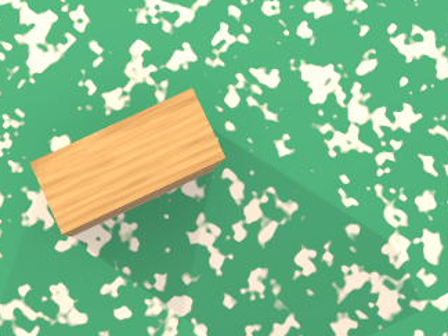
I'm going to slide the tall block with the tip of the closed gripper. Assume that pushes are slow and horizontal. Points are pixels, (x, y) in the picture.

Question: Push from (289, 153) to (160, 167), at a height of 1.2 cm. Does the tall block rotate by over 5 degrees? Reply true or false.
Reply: false
